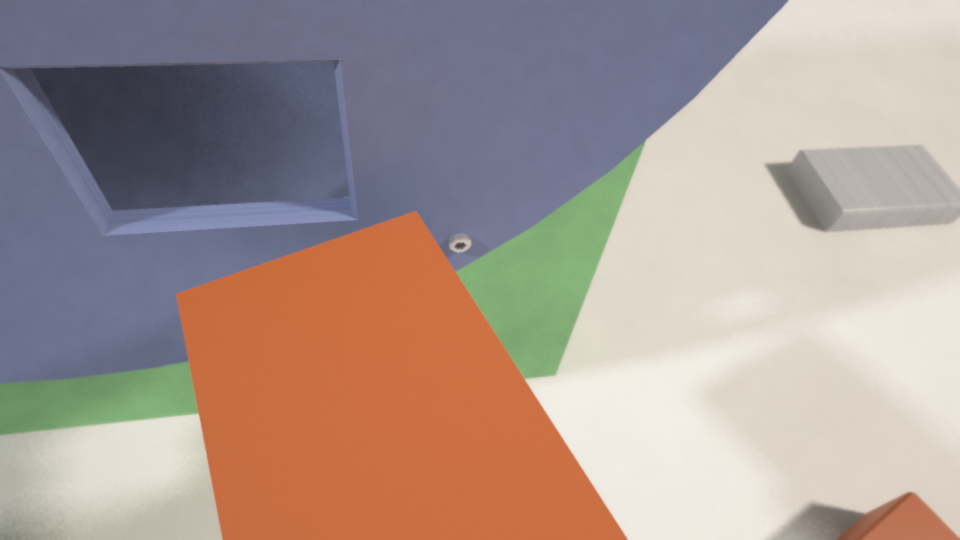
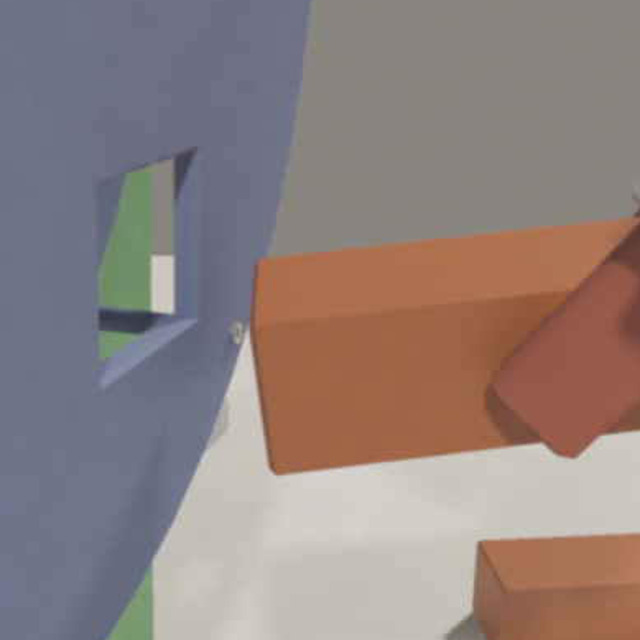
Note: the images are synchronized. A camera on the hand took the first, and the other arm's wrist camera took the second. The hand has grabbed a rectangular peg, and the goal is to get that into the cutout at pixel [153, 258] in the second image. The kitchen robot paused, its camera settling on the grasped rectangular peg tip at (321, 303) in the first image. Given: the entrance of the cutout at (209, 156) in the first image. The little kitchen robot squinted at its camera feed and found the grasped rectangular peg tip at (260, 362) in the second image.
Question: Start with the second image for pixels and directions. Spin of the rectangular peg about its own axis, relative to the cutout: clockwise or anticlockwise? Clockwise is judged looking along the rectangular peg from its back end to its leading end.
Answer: Anticlockwise
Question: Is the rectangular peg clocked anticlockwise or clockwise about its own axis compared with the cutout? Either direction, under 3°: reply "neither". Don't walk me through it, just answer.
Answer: Anticlockwise
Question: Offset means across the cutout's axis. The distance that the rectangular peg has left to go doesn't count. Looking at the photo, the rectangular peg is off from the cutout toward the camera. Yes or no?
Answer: No
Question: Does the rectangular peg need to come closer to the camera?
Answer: Yes.
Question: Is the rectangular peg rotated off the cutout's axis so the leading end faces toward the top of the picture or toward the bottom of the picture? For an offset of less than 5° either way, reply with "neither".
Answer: Down
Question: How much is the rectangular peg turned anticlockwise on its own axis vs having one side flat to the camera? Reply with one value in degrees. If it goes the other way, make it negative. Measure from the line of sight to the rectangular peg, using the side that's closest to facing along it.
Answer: 22
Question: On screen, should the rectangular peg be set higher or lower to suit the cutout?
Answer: higher
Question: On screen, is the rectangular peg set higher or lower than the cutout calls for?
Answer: lower
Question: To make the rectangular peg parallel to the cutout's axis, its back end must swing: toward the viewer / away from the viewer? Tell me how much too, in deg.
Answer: Toward, 14°
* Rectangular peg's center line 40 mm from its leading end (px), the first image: (411, 523)
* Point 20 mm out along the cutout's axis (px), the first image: (193, 263)
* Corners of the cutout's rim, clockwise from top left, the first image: (10, 73), (333, 66), (351, 216), (106, 231)
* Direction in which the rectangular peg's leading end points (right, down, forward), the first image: [-0.44, -0.64, 0.63]
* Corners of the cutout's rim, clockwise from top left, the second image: (99, 186), (198, 151), (197, 315), (103, 381)
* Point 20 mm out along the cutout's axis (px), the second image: (272, 270)
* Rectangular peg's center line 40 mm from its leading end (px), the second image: (486, 335)
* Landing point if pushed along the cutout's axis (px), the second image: (185, 353)
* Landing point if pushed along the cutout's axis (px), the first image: (321, 238)
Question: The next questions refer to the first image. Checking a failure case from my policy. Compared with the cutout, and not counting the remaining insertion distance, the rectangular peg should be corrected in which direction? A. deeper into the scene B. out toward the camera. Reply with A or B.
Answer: B
